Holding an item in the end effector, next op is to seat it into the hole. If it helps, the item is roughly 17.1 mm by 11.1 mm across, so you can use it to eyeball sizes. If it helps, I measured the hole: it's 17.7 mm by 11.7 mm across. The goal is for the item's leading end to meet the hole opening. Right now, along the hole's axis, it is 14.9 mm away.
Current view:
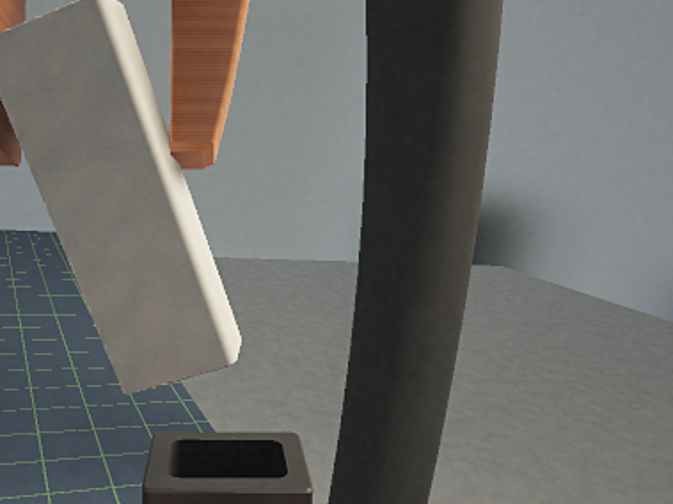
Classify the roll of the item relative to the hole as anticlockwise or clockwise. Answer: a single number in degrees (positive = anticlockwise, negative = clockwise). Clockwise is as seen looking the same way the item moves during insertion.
-7

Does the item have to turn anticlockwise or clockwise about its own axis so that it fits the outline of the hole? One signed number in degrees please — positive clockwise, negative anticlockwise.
-7

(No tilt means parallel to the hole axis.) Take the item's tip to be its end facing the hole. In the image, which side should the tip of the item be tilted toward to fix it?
Left

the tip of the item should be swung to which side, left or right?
left

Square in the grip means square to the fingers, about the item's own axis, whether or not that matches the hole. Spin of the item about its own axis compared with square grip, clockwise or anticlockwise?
Clockwise
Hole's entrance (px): [227, 457]
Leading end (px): [184, 366]
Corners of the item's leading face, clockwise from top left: [139, 367], [242, 337], [236, 365], [121, 397]
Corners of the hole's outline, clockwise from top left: [171, 439], [281, 440], [289, 478], [165, 477]
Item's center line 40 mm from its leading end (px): [78, 91]
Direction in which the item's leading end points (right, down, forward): [0.32, 0.91, 0.25]
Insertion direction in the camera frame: [-0.02, 0.96, 0.27]
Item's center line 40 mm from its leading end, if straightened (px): [183, 73]
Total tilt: 20°
